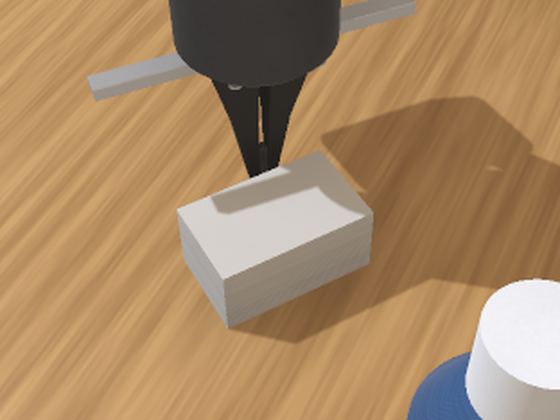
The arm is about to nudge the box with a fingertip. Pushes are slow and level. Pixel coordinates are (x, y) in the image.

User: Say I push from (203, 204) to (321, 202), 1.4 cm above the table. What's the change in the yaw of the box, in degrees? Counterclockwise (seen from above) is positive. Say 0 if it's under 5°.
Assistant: -19
